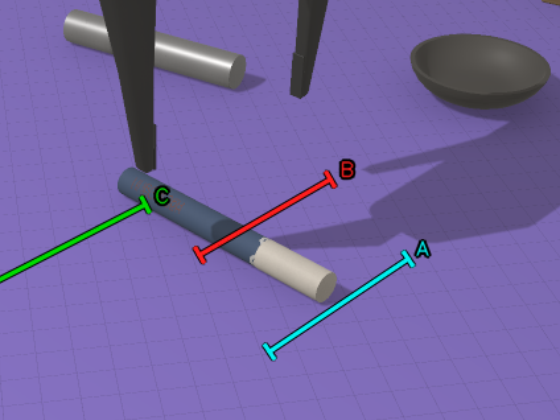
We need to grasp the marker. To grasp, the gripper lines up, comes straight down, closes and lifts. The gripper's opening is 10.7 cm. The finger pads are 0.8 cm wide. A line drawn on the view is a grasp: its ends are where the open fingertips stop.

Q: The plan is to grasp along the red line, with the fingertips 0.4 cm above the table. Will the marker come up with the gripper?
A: Yes.
